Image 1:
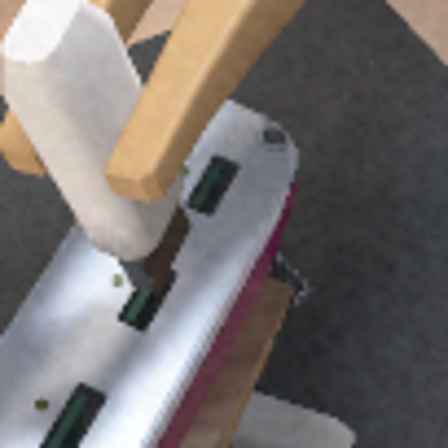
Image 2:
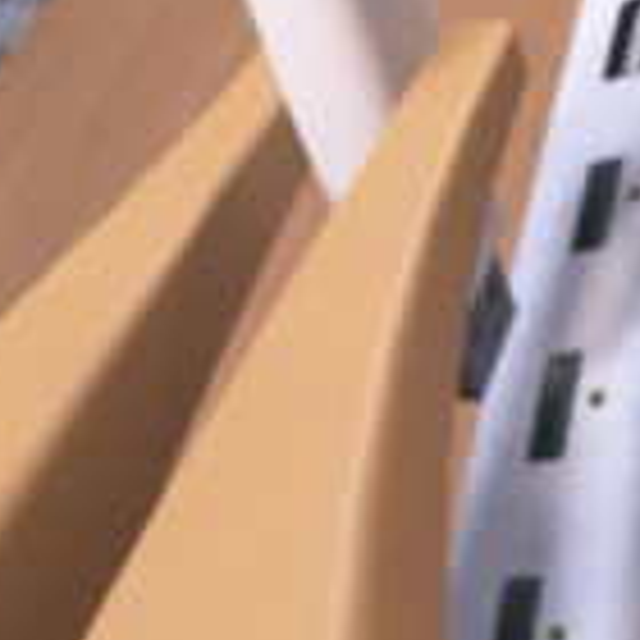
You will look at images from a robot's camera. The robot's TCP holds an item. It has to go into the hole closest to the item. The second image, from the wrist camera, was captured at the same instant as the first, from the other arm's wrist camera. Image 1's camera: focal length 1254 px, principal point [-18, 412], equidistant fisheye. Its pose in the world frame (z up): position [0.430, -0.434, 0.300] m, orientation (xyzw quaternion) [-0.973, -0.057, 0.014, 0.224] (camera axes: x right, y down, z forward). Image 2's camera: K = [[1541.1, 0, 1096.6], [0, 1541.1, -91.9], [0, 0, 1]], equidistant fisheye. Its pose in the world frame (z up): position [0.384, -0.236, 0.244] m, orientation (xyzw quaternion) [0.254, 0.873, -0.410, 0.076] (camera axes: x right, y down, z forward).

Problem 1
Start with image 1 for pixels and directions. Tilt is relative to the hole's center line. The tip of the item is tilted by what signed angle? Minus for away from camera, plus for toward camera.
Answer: -6°
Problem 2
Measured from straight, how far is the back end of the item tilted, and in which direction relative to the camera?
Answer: 6°, toward the camera
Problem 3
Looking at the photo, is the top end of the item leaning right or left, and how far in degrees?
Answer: Left, 21°
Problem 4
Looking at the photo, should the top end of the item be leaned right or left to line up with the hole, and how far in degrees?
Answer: Right, 21°
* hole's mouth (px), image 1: [148, 295]
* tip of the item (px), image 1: [162, 256]
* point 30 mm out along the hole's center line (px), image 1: [173, 177]
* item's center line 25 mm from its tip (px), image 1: [111, 158]
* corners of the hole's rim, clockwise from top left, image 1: [151, 259], [180, 272], [145, 333], [115, 319]
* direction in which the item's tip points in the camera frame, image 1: [0.37, 0.40, 0.84]
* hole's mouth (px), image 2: [554, 405]
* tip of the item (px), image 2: [480, 354]
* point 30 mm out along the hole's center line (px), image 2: [355, 237]
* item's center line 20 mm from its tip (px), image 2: [416, 196]
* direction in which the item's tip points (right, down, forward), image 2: [0.02, 0.84, 0.54]
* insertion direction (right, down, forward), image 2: [0.34, 0.68, 0.65]
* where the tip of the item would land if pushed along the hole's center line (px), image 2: [548, 409]
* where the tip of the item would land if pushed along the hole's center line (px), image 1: [153, 296]
